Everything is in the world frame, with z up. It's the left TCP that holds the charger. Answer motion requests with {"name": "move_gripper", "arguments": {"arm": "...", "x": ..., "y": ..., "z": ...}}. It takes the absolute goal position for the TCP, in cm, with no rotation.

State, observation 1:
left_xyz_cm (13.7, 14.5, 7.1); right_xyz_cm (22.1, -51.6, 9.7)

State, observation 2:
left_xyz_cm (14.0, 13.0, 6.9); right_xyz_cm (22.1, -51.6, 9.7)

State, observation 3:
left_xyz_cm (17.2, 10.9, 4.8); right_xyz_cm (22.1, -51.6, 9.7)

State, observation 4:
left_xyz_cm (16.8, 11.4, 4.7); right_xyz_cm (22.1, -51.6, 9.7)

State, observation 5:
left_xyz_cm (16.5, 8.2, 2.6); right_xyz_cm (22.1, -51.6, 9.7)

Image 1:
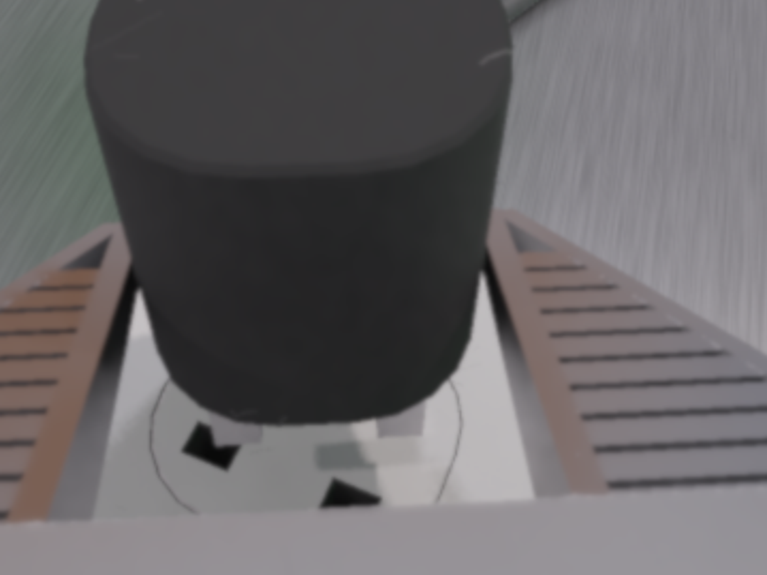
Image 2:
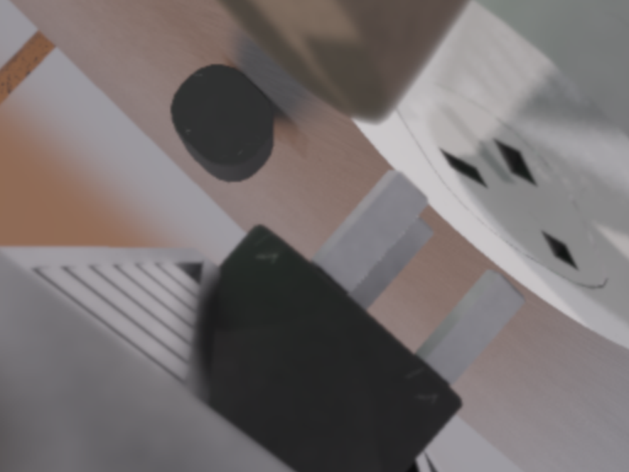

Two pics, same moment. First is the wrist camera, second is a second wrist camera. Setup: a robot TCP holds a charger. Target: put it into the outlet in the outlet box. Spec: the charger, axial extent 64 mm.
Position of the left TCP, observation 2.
(14.0, 13.0, 6.9)
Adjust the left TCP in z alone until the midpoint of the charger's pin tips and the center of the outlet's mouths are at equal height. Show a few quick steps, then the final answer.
Now at (16.5, 8.2, 2.6)
Move by (0.0, 0.0, -1.1)
x: 16.5 + 0.0 = 16.5
y: 8.2 + 0.0 = 8.2
z: 2.6 - 1.1 = 1.5
Answer: {"name": "move_gripper", "arguments": {"arm": "left", "x": 16.5, "y": 8.2, "z": 1.5}}
